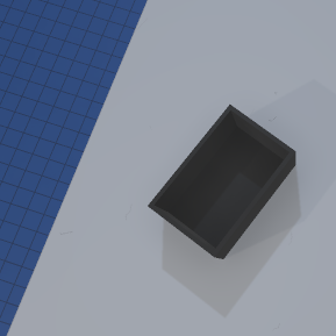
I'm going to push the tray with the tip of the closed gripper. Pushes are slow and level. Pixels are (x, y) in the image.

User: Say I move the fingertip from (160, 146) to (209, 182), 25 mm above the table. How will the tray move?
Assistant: It slides, and turns counterclockwise by about 10° (seen from above).
